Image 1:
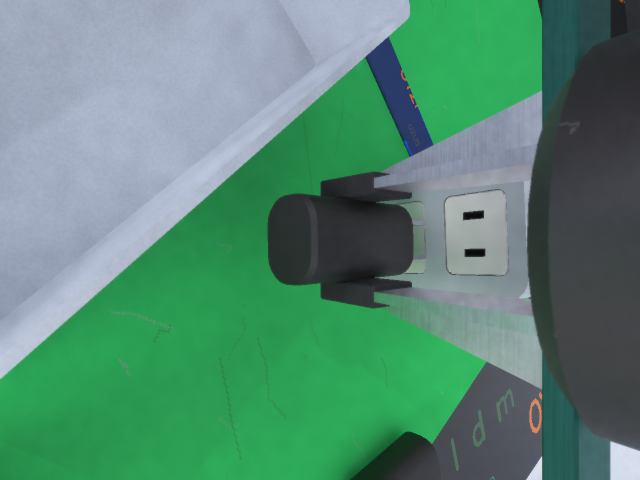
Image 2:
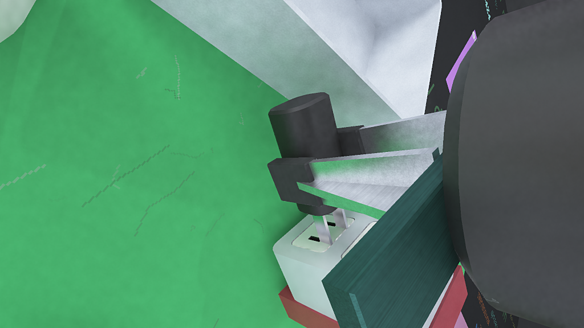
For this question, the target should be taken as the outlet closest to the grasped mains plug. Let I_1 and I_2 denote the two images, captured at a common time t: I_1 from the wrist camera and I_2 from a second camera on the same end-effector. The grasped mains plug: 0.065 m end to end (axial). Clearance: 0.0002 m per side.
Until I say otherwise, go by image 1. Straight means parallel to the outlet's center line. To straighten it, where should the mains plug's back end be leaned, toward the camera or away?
It should be leaned away from the camera.
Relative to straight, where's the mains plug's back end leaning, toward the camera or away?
It's leaning toward the camera.
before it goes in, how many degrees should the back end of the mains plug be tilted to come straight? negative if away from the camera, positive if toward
-5°
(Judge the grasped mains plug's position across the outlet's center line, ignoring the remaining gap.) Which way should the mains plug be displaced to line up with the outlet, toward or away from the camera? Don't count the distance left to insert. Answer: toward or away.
away
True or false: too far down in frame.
True
